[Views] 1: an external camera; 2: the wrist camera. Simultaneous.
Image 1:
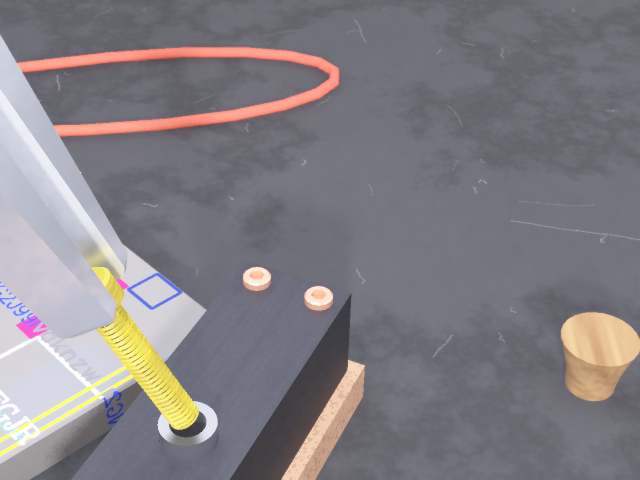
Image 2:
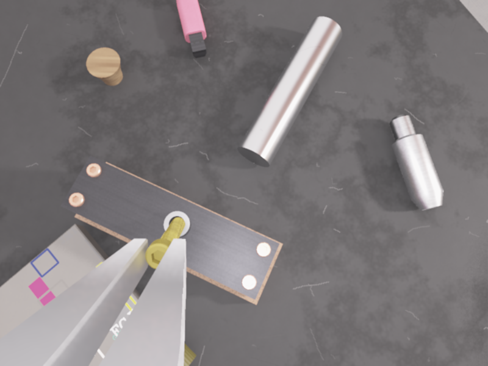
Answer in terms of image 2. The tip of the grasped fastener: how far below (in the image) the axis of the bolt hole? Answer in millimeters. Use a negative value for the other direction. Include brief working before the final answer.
Leading end at [178, 223], bolt hole at [176, 224]
Gap along the axis ≈ 2.8 mm
Pushed straight in, it lands at [179, 224]
Its miss has a component of 0.3 px down in the image
Scale that way ≈ 2.31 px/mm
Offset = 0.3 / 2.31 = 0.1 mm
=> 0.1
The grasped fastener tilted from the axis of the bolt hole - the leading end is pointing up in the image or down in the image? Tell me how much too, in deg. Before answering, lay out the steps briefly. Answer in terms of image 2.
Leading end at [178, 223]
30 mm back along its center line: [162, 251]
If it were straight, that would be at [164, 212]
The difference has a component of 37.7 px down in the image
At about 2.92 px/mm, that's 37.7 / 2.92 = 12.9 mm
Its back end leans asin(12.9 / 30) = 25° that way, so its leading end points up in the image
=> Up, 25 degrees
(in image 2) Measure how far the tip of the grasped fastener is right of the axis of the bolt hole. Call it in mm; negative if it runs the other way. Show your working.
Leading end at [178, 223], bolt hole at [176, 224]
Gap along the axis ≈ 2.8 mm
Pushed straight in, it lands at [179, 224]
Its miss has a component of 3.0 px right
Scale that way ≈ 2.32 px/mm
Offset = 3.0 / 2.32 = 1.3 mm
=> 1.3
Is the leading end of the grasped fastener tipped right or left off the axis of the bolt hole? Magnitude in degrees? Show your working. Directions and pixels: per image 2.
Leading end at [178, 223]
30 mm back along its center line: [162, 251]
If it were straight, that would be at [164, 212]
The difference has a component of 1.8 px left
At about 2.91 px/mm, that's 1.8 / 2.91 = 0.6 mm
Its back end leans asin(0.6 / 30) = 1° that way, so its leading end points right
=> Right, 1 degree
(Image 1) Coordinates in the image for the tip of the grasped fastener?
[185, 417]
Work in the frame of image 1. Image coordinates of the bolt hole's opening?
[187, 422]
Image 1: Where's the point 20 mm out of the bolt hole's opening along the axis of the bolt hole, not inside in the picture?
[181, 345]
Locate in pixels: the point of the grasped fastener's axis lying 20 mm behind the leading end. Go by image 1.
[130, 345]
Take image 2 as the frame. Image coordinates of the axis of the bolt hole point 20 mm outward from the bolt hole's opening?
[167, 217]
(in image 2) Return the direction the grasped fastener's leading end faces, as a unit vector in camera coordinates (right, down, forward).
[0.01, -0.21, 0.98]
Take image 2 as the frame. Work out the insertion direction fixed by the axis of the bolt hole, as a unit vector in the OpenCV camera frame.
[-0.01, 0.23, 0.97]
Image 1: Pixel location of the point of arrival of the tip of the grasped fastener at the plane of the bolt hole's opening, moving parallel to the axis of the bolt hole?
[186, 428]
